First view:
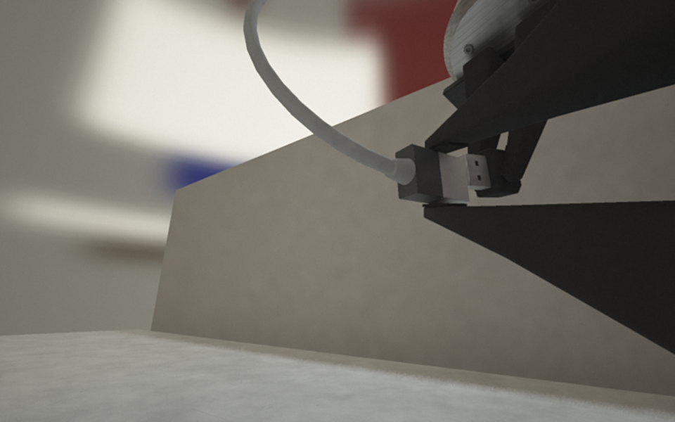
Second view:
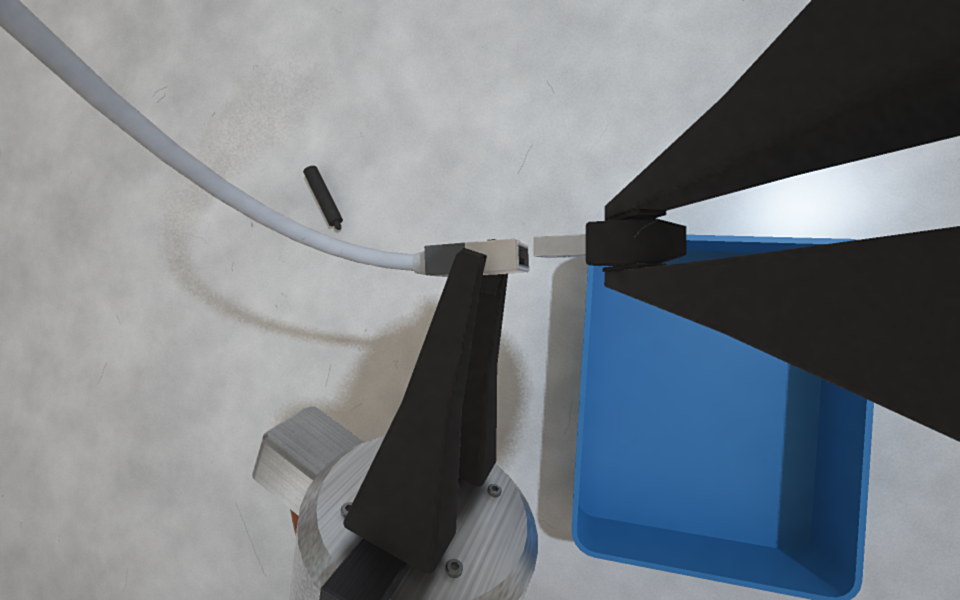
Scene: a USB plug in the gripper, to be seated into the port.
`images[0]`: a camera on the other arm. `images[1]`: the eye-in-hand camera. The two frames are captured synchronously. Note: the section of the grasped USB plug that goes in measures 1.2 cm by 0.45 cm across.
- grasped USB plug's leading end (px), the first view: (462, 171)
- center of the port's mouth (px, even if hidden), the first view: (457, 183)
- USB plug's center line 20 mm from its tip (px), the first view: (495, 174)
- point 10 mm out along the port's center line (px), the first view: (475, 187)
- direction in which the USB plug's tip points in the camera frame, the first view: [-0.86, 0.02, -0.51]
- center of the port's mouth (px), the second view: (523, 256)
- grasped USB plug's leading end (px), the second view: (540, 247)
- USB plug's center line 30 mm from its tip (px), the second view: (678, 242)
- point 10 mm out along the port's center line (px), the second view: (563, 253)
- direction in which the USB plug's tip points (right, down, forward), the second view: [-0.92, -0.01, 0.40]
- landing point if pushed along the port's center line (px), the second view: (518, 249)
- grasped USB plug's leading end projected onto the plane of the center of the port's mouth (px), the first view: (452, 168)

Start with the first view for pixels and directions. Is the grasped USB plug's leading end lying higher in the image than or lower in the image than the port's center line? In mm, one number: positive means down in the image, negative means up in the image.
-4.3

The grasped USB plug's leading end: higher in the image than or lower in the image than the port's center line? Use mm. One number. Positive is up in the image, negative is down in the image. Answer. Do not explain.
4.3

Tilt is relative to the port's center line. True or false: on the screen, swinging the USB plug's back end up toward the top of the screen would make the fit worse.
True

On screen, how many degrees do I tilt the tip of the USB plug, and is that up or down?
7°, up

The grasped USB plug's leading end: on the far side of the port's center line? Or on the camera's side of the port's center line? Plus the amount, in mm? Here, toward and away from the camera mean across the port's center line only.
far side, 3.8 mm

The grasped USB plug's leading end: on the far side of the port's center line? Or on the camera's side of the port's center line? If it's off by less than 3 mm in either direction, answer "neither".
far side

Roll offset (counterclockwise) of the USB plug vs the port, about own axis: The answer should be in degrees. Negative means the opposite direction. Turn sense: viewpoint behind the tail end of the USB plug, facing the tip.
2

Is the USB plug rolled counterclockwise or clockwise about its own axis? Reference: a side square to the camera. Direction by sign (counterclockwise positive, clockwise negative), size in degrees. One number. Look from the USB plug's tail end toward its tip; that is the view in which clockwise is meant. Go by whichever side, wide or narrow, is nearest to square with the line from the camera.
-20
